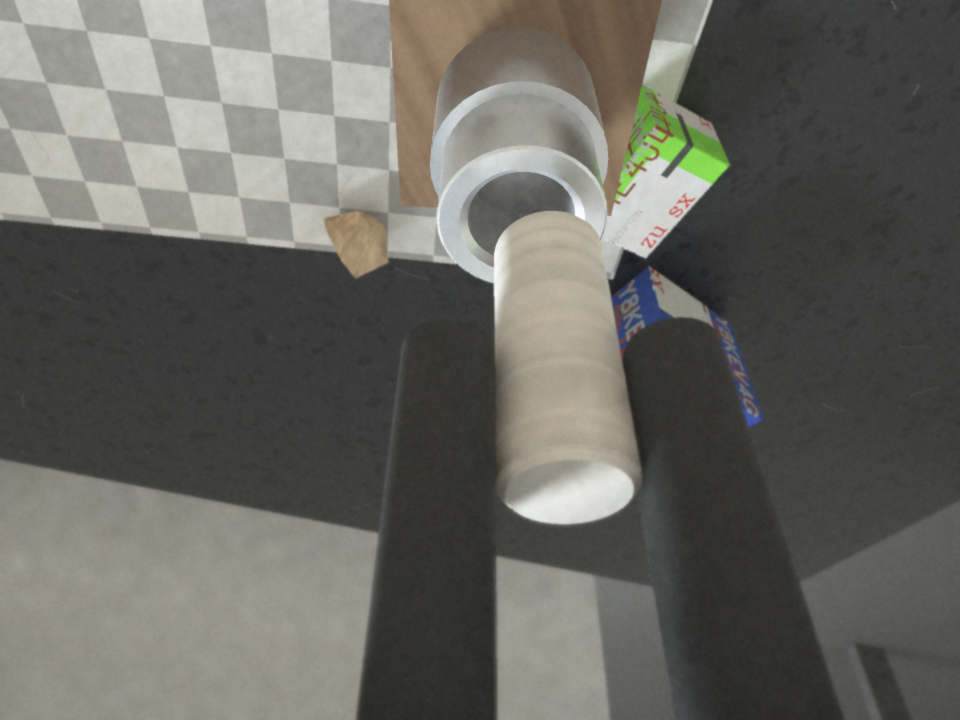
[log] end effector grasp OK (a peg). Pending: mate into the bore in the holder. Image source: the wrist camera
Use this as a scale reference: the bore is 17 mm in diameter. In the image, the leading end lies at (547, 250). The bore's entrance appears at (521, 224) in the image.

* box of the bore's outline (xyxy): [467, 176, 576, 266]
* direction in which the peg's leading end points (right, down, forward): [0.01, -0.75, 0.66]
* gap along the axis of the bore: 7.4 mm
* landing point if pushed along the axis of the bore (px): (544, 220)
